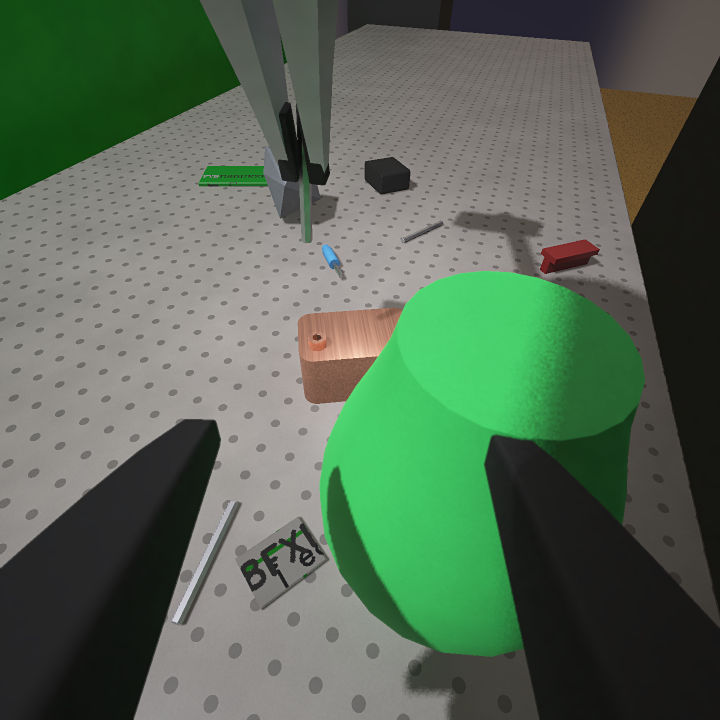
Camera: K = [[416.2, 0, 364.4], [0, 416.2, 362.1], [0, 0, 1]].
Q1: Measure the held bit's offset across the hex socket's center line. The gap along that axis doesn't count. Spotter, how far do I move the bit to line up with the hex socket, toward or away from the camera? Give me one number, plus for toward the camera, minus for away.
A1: -1.6 mm
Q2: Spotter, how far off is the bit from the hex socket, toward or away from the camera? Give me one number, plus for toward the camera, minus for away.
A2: +1.6 mm
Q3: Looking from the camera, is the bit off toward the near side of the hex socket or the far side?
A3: Near side
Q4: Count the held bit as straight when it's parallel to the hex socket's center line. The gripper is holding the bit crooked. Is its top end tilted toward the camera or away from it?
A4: away
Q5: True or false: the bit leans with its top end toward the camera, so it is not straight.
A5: False
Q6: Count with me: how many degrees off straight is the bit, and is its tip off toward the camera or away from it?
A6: 3 degrees, toward the camera.
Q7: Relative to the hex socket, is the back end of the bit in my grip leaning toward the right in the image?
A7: Yes
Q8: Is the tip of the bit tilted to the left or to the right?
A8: The tip is tilted to the left.
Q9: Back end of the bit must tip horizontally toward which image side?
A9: Left
